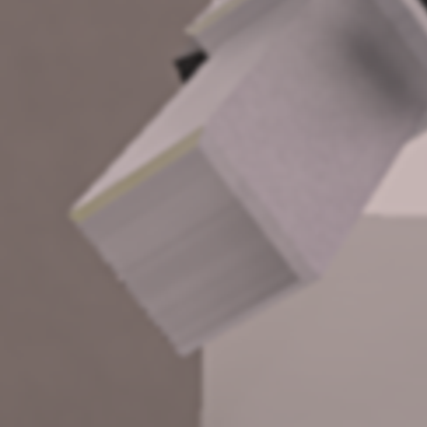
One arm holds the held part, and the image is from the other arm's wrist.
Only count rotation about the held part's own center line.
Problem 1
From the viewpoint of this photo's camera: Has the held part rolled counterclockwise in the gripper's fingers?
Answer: yes
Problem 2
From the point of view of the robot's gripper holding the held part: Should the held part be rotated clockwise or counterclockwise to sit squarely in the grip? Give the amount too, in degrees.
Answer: 13.0 degrees counterclockwise
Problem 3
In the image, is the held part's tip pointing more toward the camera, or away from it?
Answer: toward
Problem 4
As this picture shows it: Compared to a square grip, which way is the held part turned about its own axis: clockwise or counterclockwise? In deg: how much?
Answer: 13.0 degrees counterclockwise
